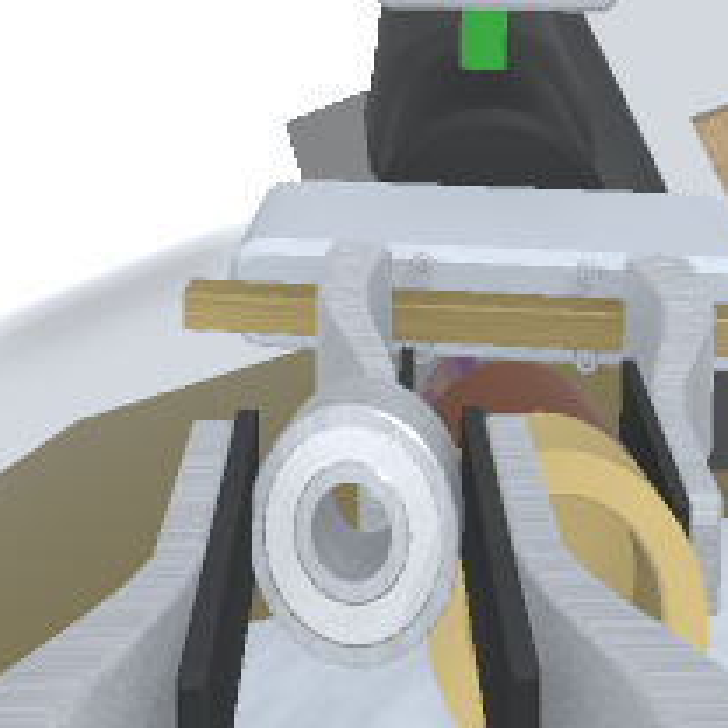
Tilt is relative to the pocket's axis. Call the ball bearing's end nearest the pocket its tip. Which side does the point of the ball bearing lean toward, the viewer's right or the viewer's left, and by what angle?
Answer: The viewer's right, 9°

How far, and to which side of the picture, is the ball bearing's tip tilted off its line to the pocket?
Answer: 9° to the right

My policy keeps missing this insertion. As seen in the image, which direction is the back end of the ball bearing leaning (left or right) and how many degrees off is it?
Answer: Left, 9 degrees

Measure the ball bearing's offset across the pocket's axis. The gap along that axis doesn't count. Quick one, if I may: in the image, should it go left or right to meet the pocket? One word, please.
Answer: right

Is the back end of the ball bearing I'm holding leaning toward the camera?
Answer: Yes.

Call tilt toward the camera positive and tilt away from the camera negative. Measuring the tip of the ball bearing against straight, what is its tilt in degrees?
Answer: -5°

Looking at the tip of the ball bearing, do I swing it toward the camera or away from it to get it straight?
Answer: Toward

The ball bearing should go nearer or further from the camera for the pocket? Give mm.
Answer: Further, 21.4 mm.

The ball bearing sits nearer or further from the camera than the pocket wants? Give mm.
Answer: Nearer, 21.4 mm.
